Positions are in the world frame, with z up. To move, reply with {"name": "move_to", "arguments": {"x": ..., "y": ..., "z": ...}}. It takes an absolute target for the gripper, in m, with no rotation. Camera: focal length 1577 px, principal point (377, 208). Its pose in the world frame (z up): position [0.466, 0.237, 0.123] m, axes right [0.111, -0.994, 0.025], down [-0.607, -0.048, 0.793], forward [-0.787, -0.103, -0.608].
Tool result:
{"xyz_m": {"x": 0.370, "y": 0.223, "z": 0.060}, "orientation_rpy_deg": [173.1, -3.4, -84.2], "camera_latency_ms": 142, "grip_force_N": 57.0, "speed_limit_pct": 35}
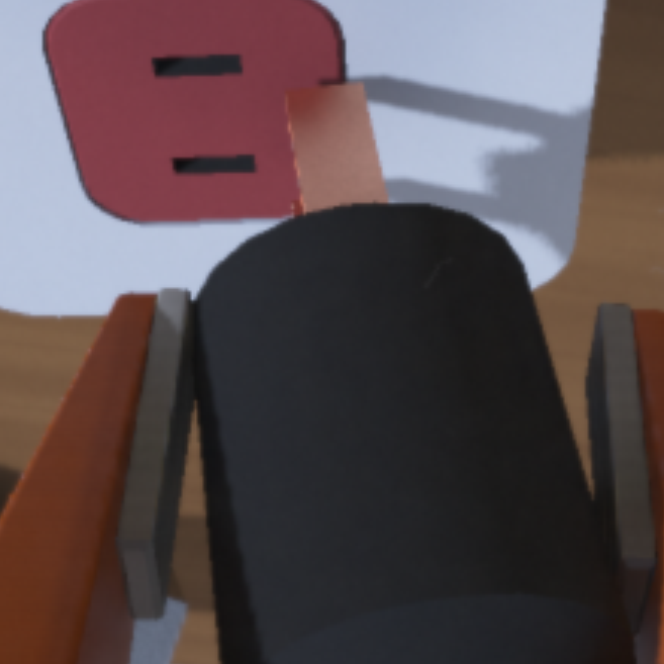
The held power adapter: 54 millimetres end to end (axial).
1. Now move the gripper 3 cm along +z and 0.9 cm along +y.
{"name": "move_to", "arguments": {"x": 0.370, "y": 0.232, "z": 0.090}}
